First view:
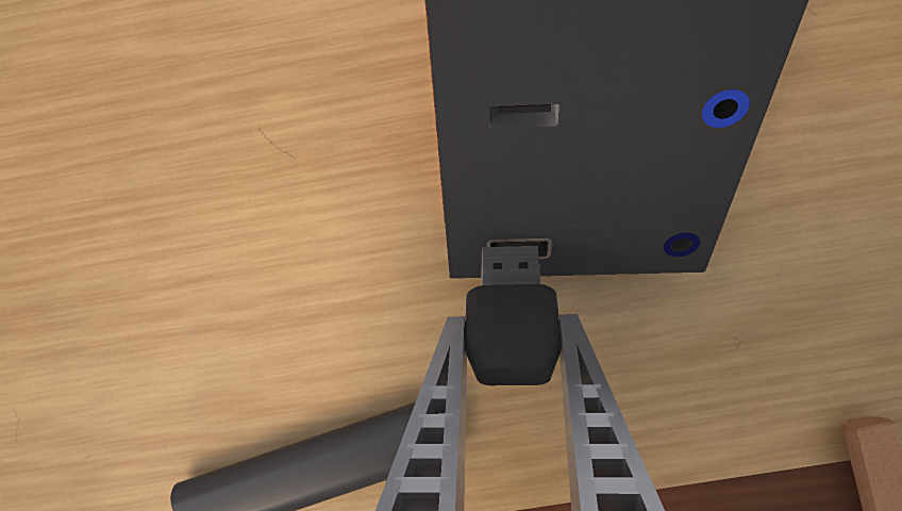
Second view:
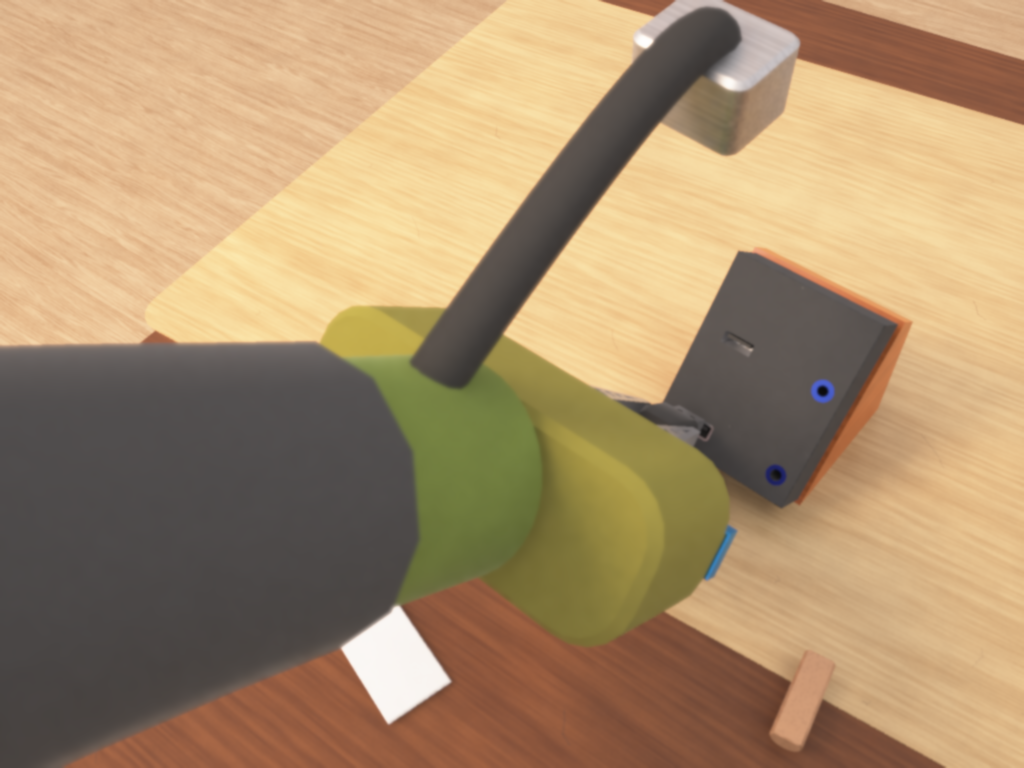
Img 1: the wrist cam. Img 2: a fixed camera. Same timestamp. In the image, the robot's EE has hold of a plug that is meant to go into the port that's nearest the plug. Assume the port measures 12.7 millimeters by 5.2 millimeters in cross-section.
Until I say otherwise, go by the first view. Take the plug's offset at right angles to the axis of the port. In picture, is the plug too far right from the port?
No

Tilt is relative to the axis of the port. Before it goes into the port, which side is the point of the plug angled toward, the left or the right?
It's angled toward the right.

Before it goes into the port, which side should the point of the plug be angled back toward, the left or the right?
It should be angled back toward the left.

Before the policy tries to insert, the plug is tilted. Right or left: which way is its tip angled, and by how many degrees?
Right, 2 degrees

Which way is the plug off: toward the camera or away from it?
Toward the camera, 3 mm.

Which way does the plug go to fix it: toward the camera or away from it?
Away from the camera, 3 mm.

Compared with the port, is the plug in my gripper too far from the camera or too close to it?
It's too close to the camera.
